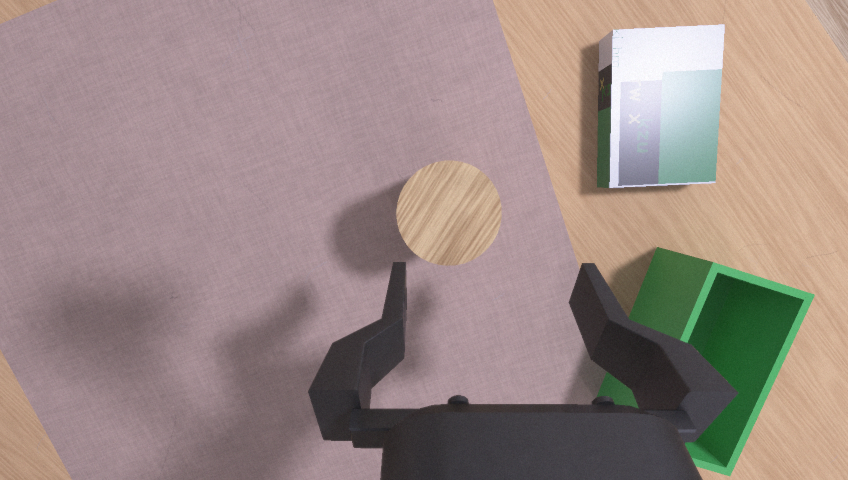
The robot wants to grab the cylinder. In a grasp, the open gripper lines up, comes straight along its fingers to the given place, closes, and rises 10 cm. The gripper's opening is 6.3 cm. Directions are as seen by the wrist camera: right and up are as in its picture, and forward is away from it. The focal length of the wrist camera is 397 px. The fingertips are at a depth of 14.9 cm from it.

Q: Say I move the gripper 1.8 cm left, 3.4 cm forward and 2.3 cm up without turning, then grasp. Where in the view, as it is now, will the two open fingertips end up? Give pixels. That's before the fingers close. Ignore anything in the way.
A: (371, 224) and (508, 225)

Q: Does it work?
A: Yes

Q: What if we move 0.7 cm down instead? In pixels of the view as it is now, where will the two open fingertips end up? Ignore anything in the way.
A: (406, 302) and (575, 303)

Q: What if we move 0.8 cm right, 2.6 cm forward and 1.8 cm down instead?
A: (426, 317) and (569, 318)
